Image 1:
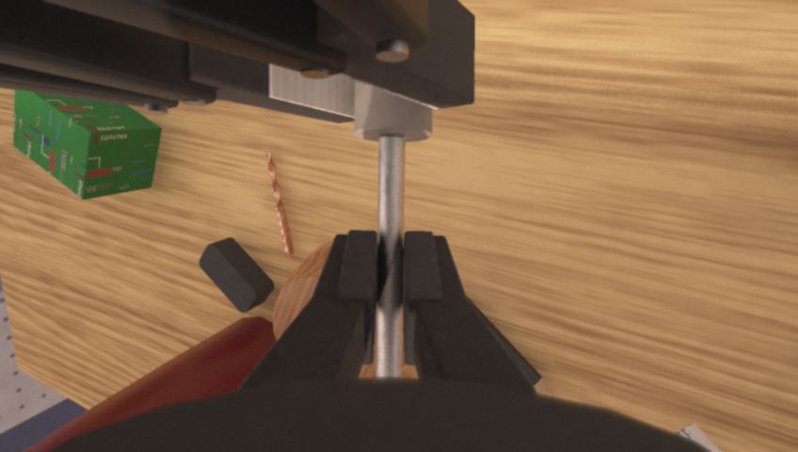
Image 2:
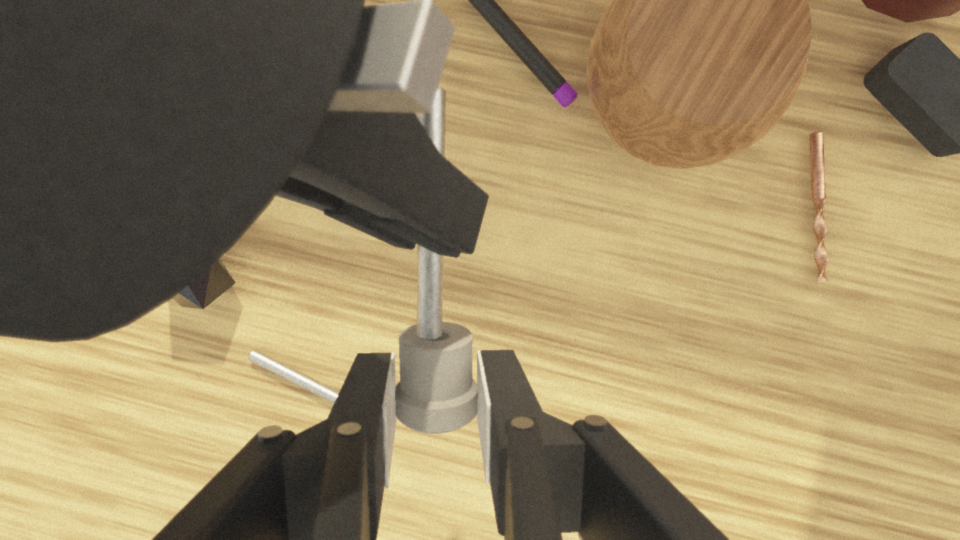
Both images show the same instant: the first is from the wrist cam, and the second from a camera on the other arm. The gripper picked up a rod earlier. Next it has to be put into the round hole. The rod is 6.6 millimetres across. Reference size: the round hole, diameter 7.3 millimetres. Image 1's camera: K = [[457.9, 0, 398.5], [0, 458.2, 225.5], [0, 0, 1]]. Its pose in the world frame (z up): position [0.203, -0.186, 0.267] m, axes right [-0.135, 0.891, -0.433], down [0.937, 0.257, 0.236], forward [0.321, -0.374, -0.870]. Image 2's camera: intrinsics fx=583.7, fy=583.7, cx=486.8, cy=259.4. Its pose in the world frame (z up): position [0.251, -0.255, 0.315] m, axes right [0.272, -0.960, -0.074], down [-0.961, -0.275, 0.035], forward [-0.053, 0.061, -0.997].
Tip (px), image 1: [392, 136]
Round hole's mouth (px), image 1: [393, 136]
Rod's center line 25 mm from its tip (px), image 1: [390, 236]
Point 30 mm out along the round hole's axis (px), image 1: [391, 253]
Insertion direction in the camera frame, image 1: [0.02, -1.00, -0.01]
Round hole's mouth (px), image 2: [435, 334]
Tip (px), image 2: [429, 336]
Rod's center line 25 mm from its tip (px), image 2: [430, 243]
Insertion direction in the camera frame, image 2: [-0.01, 0.96, 0.27]
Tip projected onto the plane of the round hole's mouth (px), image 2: [429, 338]
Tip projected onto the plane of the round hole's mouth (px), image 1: [392, 133]
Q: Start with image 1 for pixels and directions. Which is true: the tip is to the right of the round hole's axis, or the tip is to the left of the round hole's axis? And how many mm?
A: 0 mm
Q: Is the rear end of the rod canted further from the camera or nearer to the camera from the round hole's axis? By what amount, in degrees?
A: 3° further
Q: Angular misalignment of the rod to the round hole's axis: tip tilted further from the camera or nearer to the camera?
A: Nearer
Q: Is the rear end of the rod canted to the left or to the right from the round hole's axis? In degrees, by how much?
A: 0°
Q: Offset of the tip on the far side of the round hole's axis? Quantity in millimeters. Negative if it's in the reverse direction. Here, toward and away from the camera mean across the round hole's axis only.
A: -3
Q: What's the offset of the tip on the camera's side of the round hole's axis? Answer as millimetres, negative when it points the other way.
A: +3
